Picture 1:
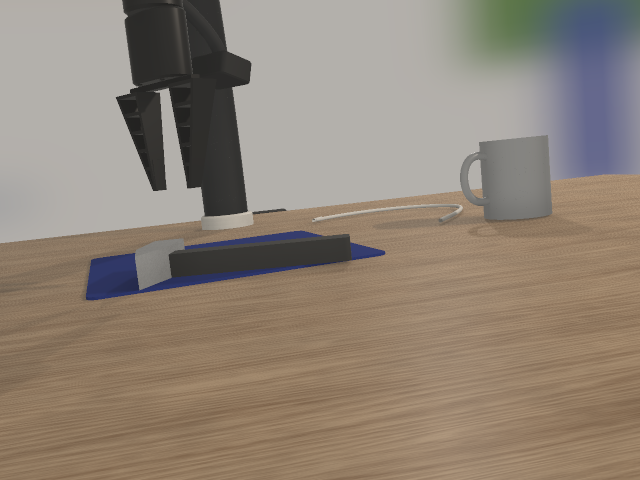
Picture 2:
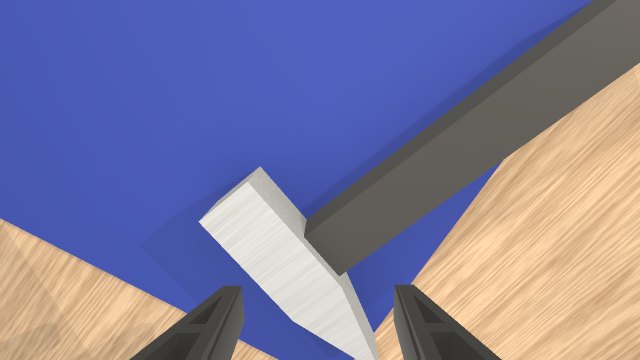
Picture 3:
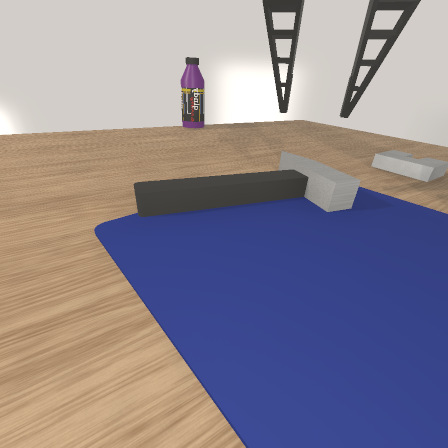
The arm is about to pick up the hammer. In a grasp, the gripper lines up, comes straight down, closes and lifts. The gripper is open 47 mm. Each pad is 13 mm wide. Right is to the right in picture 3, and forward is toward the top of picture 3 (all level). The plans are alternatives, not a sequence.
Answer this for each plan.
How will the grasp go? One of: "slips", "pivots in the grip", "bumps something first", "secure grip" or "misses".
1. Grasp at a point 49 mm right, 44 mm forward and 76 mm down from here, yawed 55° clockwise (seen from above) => misses
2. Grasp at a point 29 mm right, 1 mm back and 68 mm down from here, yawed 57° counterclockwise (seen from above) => pivots in the grip
